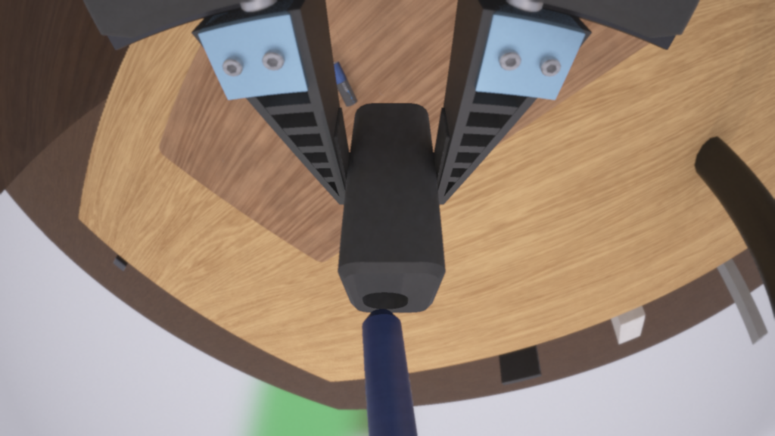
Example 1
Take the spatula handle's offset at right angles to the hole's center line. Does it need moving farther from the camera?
No.
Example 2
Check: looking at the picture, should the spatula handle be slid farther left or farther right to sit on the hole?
Farther right
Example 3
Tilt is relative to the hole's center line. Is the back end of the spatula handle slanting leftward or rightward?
It slants rightward.
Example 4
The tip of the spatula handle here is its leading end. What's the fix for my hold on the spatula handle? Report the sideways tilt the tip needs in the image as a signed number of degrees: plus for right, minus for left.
5.2°
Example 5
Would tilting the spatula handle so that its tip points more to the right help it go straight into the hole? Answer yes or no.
yes
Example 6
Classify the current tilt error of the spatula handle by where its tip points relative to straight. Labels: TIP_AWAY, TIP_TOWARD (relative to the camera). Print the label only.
TIP_AWAY
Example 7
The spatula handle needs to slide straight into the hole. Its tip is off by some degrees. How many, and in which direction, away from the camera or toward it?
19.7 degrees, away from the camera.
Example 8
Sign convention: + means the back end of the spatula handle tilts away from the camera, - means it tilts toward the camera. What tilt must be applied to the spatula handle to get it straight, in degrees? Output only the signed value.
+19.7
